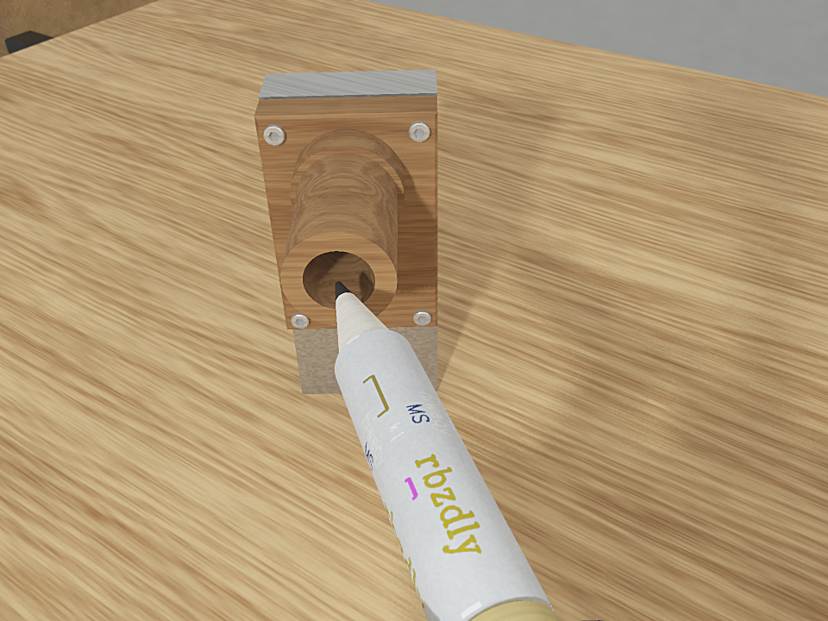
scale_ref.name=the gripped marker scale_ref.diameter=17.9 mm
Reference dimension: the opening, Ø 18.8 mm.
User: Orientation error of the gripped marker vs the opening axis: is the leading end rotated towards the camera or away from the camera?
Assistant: away

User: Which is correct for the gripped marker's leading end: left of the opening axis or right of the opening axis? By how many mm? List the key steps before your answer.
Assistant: Leading end at [338, 284], opening at [338, 281]
Gap along the axis ≈ 1.9 mm
Pushed straight in, it lands at [338, 280]
Its miss has a component of 0.4 px left
Scale that way ≈ 3.89 px/mm
Offset = 0.4 / 3.89 = 0.1 mm
Final answer: left, 0.1 mm

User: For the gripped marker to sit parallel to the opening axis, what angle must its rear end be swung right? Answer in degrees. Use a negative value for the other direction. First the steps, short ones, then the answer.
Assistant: Leading end at [338, 284]
50 mm back along its center line: [391, 400]
If it were straight, that would be at [323, 428]
The difference has a component of 63.9 px right
At about 4.84 px/mm, that's 63.9 / 4.84 = 13.2 mm
Its rear end leans asin(13.2 / 50) = 15° that way, so its leading end points left
Final answer: -15

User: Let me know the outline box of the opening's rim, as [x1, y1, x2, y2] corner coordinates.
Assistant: [302, 251, 375, 309]

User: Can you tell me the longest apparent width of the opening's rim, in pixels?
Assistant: 73 px

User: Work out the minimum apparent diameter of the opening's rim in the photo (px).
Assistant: 58 px

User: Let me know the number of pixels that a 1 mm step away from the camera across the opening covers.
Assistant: 3.1

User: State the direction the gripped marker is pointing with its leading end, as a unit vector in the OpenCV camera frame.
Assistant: [-0.29, -0.50, 0.81]

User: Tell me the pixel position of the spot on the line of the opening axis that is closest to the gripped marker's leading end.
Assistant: [338, 285]
